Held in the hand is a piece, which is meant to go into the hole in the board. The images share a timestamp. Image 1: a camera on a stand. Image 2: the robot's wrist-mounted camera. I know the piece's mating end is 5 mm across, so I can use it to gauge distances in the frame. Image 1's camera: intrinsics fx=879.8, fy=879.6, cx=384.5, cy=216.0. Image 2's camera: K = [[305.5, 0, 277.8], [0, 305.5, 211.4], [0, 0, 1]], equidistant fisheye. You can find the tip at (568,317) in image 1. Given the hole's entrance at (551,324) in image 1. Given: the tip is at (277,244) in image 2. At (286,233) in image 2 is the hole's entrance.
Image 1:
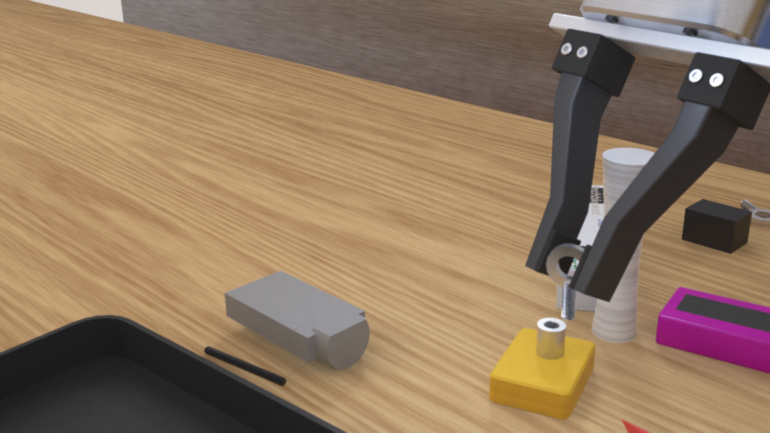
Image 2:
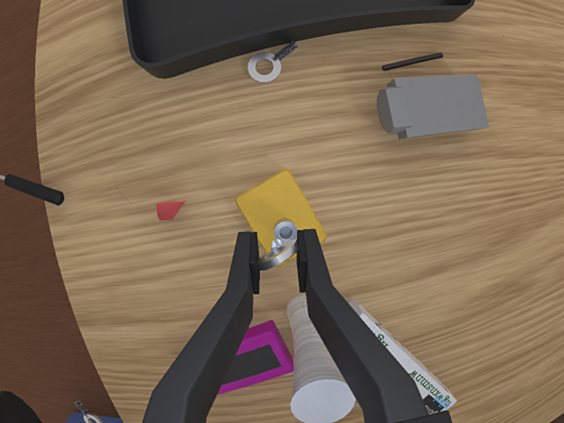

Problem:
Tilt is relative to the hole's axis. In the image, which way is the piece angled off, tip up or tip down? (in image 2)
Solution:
Tip down
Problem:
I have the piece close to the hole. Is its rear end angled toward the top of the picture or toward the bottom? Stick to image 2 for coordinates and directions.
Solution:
Top
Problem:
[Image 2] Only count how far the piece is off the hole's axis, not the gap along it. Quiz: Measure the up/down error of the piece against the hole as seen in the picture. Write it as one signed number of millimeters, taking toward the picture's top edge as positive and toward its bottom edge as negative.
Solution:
-4 mm
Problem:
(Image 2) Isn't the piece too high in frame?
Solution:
No
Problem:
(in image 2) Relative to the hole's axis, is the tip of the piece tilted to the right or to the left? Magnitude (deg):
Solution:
0°
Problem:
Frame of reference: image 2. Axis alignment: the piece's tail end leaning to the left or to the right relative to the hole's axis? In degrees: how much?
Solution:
0°
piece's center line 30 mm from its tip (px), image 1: (571,246)
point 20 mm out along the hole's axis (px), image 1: (554,277)
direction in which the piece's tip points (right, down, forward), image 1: [0.05, 0.92, 0.40]
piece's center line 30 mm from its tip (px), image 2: (278,260)
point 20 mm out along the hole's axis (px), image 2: (287,242)
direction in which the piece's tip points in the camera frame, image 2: [-0.01, -0.07, 1.00]
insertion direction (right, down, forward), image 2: [-0.01, -0.12, 0.99]
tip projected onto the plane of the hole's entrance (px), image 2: (277,242)
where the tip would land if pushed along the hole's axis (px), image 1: (567,325)
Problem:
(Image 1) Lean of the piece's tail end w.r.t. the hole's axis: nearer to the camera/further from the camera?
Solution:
nearer
